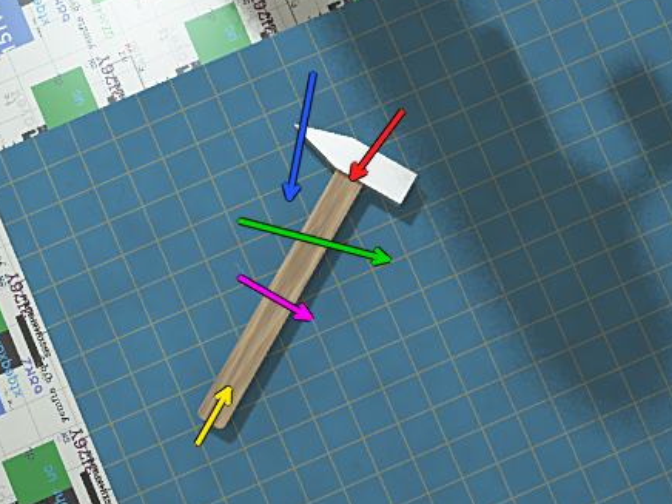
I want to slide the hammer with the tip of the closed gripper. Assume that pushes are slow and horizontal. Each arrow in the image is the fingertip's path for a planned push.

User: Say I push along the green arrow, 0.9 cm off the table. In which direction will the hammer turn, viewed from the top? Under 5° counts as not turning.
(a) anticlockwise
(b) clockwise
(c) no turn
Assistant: a
